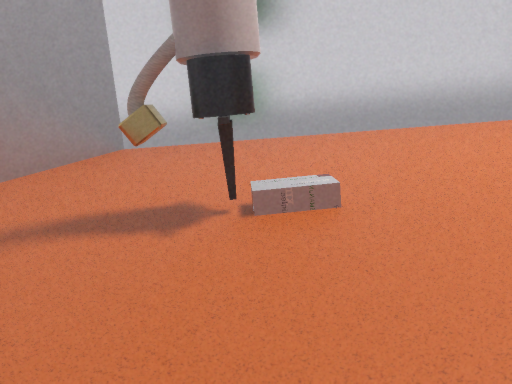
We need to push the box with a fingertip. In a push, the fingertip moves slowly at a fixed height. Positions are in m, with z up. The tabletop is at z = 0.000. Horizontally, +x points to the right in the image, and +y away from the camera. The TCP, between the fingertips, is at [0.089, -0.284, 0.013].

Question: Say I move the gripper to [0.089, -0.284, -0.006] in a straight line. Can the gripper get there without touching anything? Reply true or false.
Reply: false
